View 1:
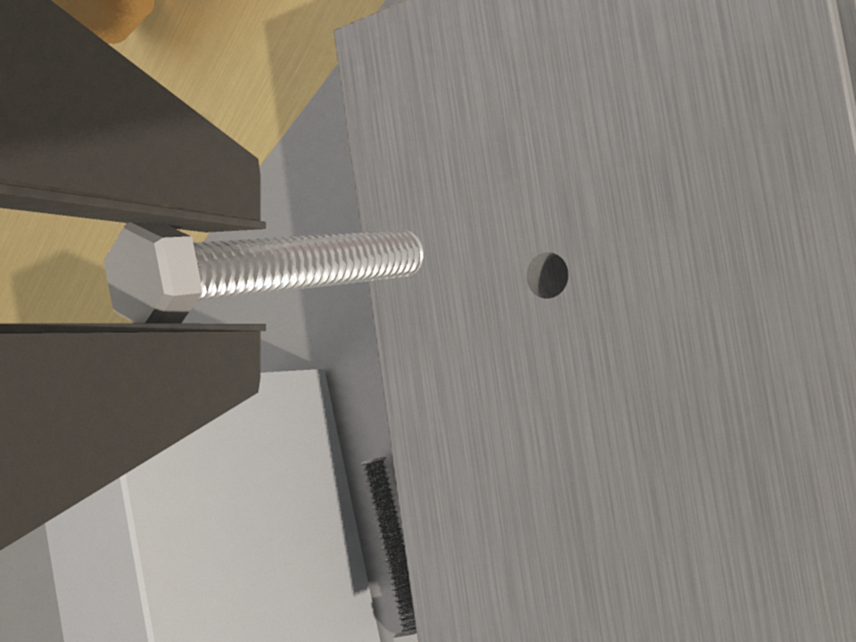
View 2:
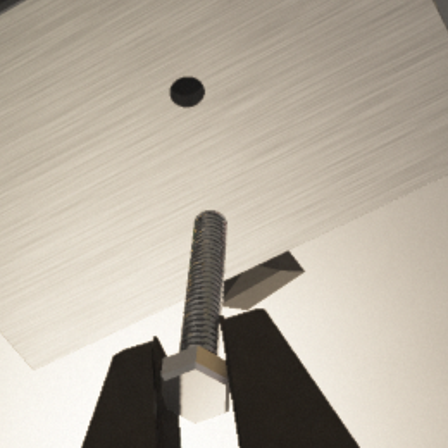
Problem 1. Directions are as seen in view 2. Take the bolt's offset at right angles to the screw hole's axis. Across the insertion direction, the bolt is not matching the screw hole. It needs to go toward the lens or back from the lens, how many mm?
Toward the lens, 1 mm.
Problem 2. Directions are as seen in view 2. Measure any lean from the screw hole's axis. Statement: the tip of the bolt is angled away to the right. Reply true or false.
true
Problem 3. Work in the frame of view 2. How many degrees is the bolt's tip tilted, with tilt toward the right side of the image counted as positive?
7°
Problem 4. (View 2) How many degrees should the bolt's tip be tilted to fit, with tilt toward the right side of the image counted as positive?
-7°
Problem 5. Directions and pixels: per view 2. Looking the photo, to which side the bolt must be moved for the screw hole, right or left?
Left
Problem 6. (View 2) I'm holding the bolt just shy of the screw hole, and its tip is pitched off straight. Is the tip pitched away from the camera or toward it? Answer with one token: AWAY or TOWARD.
AWAY
